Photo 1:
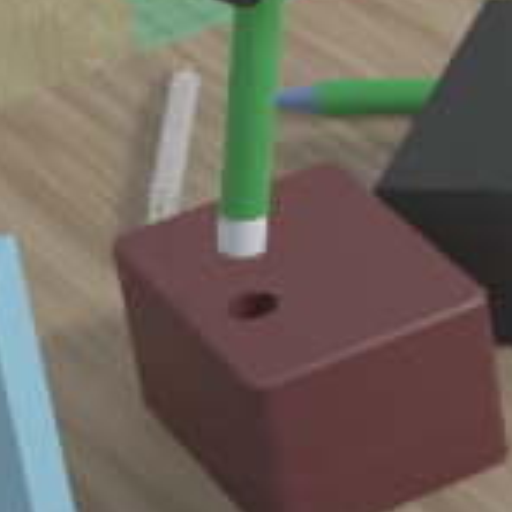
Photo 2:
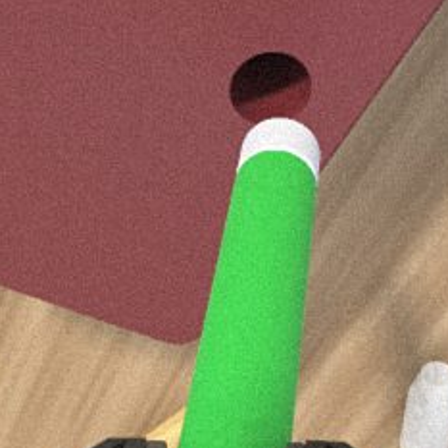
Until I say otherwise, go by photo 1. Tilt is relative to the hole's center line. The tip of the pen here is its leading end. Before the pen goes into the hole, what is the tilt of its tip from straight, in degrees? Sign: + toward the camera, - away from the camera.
+3°
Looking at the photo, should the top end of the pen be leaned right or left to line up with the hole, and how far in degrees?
Left, 13°
